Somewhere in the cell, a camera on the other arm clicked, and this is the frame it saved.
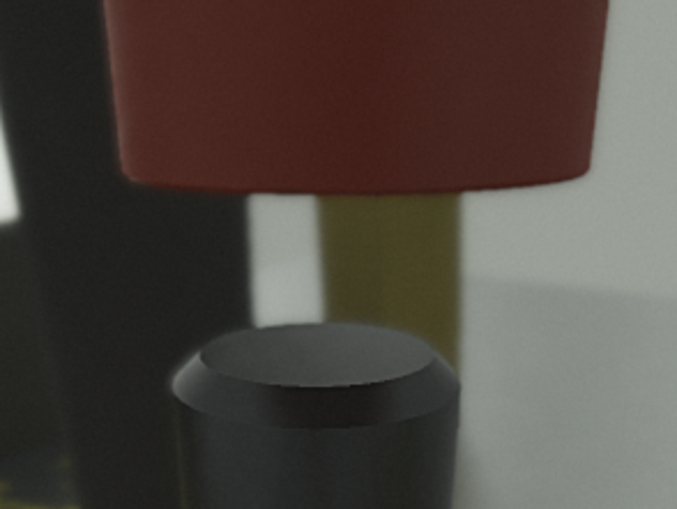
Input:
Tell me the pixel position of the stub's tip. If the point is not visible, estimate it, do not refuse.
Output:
x=317, y=350
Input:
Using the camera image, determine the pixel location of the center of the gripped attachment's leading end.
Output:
x=355, y=171
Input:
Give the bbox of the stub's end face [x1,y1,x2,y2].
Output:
[199, 321, 434, 386]
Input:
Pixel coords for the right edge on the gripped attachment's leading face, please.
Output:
x=583, y=169
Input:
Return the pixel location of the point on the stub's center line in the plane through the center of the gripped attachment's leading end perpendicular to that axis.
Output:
x=315, y=161
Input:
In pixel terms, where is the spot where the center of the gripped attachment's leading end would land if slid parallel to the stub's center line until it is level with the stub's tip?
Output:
x=352, y=377
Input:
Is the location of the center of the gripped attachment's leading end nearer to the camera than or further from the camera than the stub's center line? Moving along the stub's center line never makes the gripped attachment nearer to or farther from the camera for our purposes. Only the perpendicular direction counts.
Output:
nearer
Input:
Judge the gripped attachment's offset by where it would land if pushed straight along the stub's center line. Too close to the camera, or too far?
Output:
Too close.
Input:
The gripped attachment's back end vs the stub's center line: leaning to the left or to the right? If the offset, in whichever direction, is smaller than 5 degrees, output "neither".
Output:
neither
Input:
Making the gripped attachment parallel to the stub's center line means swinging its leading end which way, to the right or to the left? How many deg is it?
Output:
left, 0.5 degrees
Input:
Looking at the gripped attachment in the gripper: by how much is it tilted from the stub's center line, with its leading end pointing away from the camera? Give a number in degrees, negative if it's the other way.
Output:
-0.5
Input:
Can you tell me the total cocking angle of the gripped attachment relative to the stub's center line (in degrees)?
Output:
0.7 degrees
